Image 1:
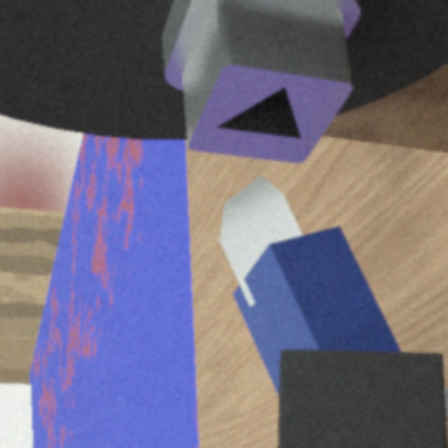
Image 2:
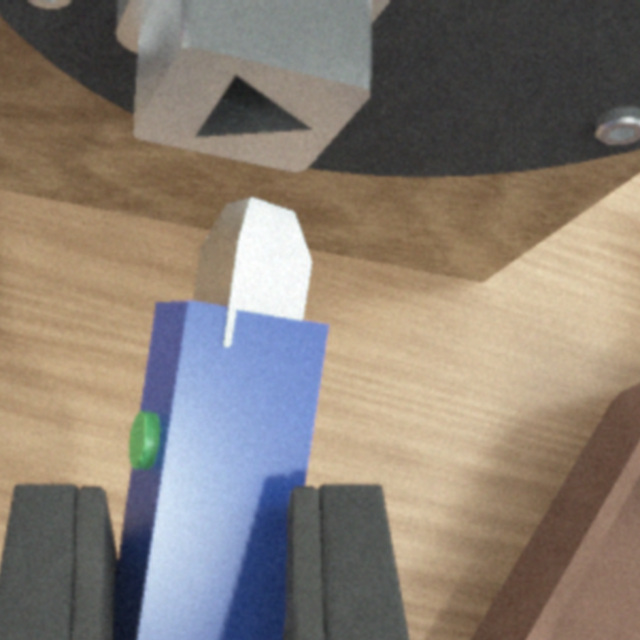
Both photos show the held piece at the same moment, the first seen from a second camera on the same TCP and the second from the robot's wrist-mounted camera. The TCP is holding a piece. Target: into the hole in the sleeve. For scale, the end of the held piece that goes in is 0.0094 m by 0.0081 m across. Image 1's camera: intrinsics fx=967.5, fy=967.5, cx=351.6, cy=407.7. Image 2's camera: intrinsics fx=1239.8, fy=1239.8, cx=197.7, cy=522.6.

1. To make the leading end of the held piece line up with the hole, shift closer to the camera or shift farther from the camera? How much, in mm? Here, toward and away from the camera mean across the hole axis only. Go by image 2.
2.6 mm farther
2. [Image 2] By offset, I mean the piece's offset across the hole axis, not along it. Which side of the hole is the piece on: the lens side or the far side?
the lens side
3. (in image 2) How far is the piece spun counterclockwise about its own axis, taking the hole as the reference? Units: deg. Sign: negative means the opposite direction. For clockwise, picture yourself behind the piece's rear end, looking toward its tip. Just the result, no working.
-2
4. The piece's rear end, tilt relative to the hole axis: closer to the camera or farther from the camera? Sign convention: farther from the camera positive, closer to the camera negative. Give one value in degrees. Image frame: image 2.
+19
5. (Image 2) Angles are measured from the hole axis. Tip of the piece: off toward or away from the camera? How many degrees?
Toward, 19°
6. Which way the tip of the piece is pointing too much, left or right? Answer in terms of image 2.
It points too much to the right.
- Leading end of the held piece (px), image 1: (251, 190)
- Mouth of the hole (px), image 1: (267, 118)
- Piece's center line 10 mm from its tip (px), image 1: (289, 271)
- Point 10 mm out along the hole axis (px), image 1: (276, 197)
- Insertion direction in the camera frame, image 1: [-0.12, -0.95, 0.29]
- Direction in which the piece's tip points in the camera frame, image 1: [-0.42, -0.90, 0.13]
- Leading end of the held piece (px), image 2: (257, 204)
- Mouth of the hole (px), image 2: (247, 114)
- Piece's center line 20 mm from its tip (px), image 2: (220, 451)
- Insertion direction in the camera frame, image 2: [0.04, -0.97, 0.22]
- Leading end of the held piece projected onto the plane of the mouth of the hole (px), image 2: (260, 98)
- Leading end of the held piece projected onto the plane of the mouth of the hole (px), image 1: (244, 114)
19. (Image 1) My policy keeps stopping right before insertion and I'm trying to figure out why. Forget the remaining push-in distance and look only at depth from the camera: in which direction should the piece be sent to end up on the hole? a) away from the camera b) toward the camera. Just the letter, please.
a
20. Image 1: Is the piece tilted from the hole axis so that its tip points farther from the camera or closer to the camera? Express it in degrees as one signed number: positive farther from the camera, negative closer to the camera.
-7
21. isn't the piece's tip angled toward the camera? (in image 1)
yes
